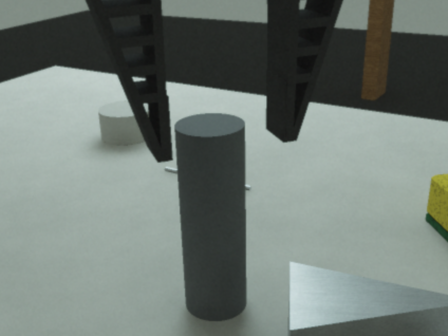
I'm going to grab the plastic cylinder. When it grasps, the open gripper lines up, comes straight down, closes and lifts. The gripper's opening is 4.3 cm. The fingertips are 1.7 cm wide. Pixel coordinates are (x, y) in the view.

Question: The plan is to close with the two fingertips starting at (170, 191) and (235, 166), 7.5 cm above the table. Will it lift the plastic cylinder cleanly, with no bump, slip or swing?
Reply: Yes.
